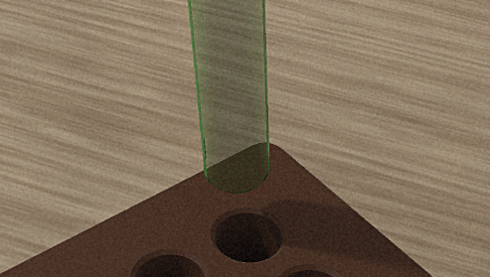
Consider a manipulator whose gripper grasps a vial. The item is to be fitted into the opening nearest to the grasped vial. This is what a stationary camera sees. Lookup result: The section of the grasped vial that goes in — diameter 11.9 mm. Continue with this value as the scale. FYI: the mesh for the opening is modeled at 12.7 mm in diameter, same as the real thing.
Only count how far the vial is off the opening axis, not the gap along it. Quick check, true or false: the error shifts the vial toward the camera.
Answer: False
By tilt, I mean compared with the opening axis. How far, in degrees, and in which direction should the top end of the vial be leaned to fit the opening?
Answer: 4.2° to the right
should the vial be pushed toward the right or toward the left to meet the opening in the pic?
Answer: toward the right
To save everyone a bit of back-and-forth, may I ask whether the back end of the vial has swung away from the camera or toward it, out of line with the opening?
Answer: Toward
